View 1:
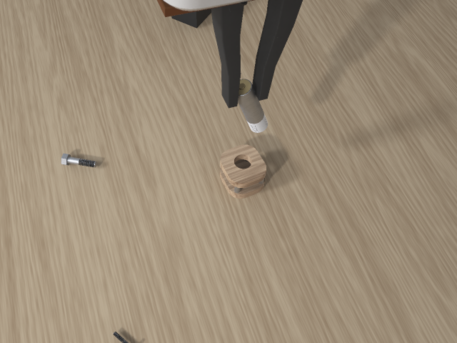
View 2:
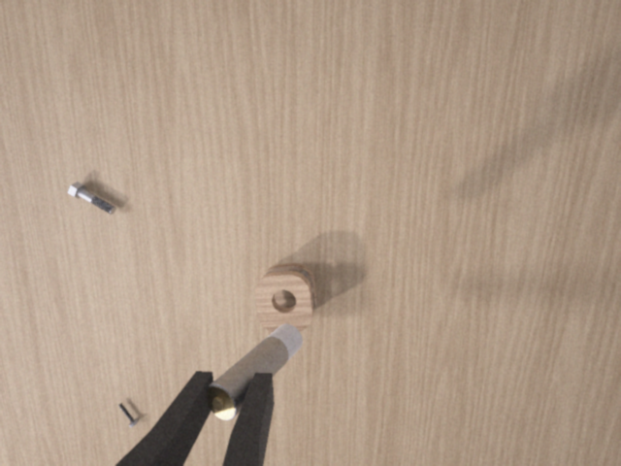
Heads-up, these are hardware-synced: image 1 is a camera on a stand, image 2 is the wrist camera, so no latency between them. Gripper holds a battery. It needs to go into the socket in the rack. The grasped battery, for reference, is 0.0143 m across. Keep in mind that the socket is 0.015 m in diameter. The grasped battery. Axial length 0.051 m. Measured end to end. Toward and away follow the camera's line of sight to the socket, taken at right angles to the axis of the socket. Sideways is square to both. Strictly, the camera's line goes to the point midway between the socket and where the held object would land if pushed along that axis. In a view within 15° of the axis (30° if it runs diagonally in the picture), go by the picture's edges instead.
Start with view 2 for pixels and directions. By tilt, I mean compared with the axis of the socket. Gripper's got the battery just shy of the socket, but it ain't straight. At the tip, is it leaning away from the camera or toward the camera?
Toward
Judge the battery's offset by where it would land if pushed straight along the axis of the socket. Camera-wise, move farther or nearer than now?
Farther
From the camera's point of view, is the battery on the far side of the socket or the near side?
The near side
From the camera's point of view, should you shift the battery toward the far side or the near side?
The far side
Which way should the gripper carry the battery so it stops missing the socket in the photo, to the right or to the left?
It should carry it to the left.
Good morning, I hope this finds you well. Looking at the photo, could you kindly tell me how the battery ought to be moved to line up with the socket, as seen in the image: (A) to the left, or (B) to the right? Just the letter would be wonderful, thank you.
A
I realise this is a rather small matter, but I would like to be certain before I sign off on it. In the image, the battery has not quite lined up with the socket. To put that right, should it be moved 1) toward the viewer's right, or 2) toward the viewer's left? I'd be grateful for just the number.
2
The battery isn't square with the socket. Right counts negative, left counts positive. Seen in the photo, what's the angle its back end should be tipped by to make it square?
-18°
